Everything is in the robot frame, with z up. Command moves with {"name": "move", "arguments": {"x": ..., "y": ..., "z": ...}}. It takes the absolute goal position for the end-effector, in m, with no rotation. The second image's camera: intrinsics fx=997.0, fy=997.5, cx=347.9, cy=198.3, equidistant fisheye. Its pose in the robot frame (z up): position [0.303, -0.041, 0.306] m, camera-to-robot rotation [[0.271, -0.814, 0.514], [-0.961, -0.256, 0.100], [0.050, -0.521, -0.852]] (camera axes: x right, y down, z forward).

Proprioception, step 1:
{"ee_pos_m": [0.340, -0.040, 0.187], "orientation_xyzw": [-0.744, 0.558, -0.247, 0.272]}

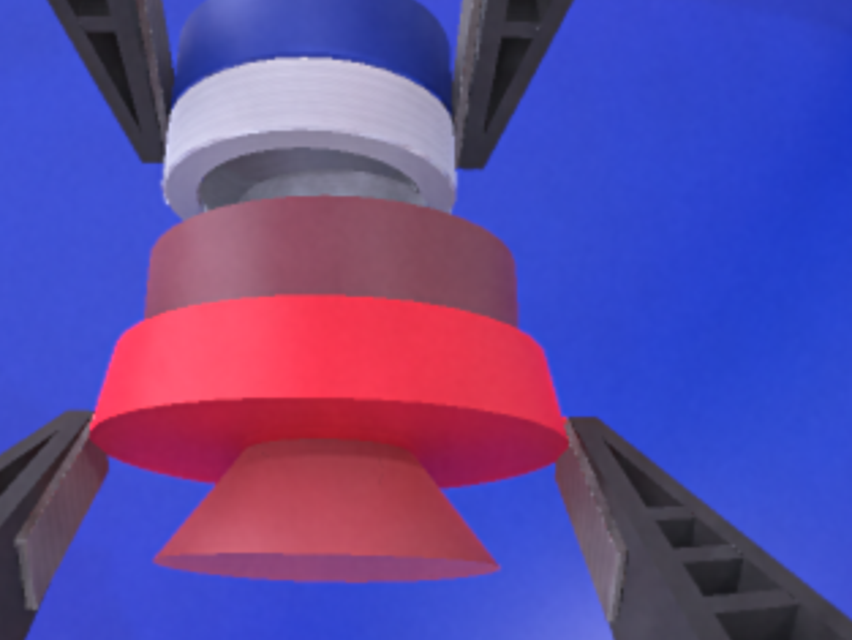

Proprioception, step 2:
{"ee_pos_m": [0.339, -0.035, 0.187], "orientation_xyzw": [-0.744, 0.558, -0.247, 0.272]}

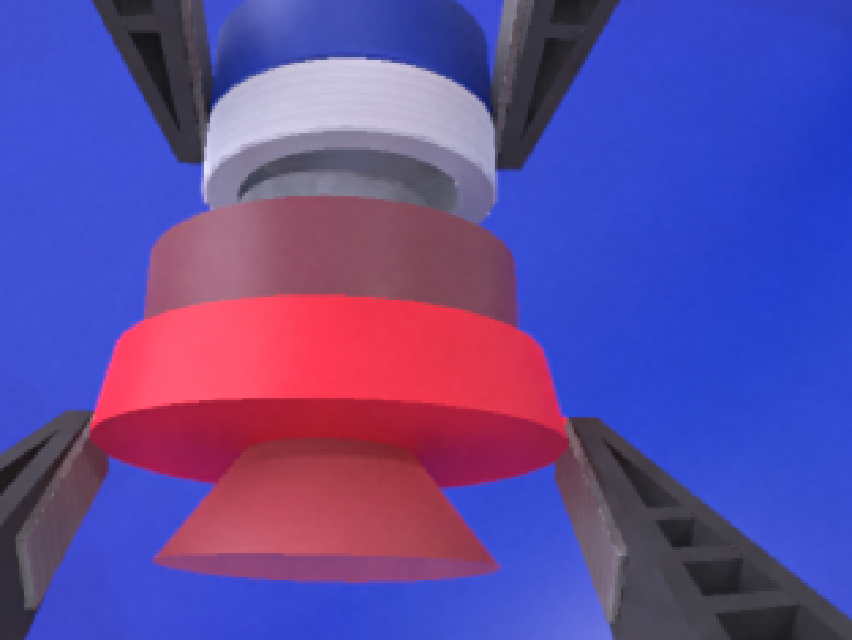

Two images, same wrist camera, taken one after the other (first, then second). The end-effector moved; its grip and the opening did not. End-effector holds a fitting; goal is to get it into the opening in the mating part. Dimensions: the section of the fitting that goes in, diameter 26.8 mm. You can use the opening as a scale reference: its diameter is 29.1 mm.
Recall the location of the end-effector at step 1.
[0.340, -0.040, 0.187]

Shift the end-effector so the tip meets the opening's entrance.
{"name": "move", "arguments": {"x": 0.341, "y": -0.037, "z": 0.187}}
